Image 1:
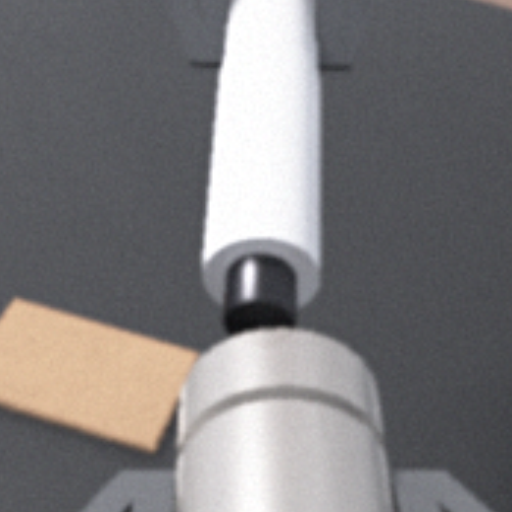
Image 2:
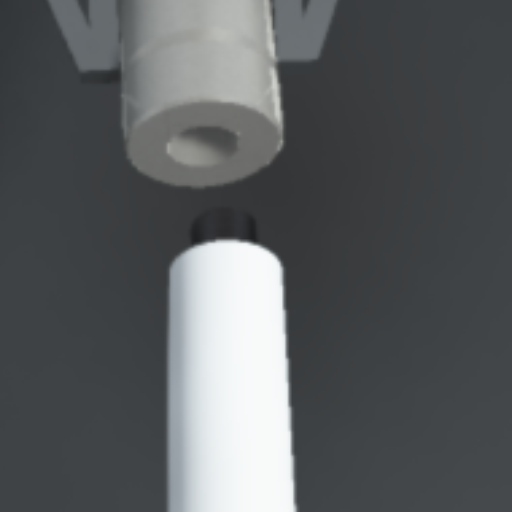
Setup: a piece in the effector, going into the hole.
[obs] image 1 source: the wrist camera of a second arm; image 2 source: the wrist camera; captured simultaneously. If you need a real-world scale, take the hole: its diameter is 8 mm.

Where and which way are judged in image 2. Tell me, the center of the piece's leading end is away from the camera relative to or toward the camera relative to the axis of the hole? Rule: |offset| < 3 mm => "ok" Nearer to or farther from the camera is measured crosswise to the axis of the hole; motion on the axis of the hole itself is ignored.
ok

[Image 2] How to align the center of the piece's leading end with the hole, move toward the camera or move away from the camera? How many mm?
0.0 mm
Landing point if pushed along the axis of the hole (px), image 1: (261, 399)
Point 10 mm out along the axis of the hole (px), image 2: (209, 227)

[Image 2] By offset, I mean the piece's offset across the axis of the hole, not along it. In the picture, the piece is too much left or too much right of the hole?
Too much right

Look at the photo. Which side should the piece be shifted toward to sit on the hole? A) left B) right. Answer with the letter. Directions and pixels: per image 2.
A
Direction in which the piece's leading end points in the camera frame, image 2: [0.00, -0.89, 0.45]
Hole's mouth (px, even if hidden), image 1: (278, 400)
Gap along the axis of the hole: 10.1 mm

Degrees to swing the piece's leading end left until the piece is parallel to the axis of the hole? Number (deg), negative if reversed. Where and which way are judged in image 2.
2.3

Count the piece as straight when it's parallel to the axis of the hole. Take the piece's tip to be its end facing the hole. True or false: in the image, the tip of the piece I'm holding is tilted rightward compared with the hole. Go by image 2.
True
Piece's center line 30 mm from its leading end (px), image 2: (230, 483)

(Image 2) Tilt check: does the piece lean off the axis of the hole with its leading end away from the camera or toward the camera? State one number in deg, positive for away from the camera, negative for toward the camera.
8.2

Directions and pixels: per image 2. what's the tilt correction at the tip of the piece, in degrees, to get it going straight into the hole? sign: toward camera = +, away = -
+8.2°
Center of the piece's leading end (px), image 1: (259, 324)
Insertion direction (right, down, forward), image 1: [0.00, 0.59, -0.81]
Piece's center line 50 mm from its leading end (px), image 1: (272, 26)
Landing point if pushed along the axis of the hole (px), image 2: (217, 145)
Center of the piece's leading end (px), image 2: (223, 226)
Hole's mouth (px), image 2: (203, 146)

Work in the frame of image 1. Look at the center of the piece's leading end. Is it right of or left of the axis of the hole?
Left

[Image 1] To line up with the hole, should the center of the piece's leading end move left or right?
Right
